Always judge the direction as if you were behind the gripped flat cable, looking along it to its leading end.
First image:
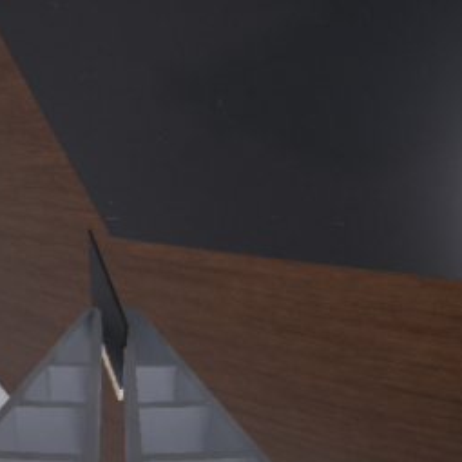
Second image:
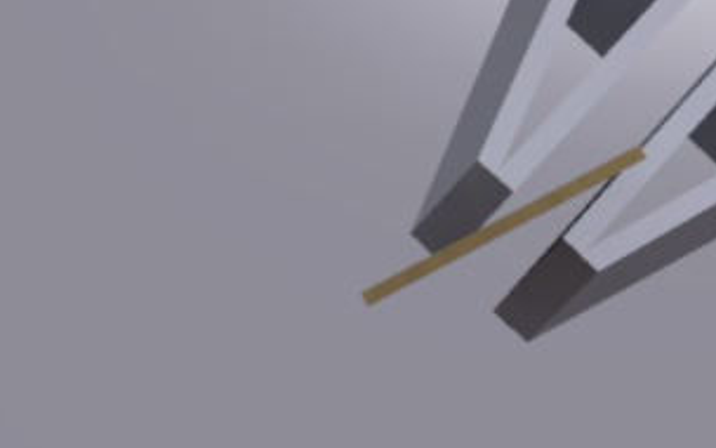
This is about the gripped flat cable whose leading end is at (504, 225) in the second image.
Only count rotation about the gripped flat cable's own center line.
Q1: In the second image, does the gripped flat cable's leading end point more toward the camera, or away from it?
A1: toward

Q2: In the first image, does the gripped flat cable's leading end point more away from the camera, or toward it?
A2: away

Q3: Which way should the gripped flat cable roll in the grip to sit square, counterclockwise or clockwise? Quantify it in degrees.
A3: clockwise, 19.3 degrees
